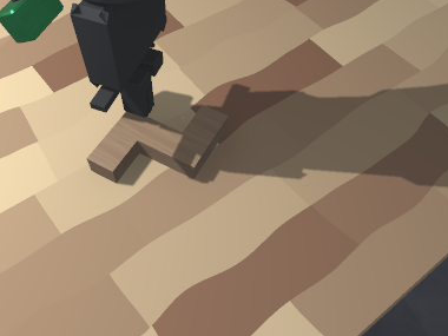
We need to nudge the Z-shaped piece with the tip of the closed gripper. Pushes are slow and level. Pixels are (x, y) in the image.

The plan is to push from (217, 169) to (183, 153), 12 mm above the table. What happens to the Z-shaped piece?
It slides along with almost no turn.
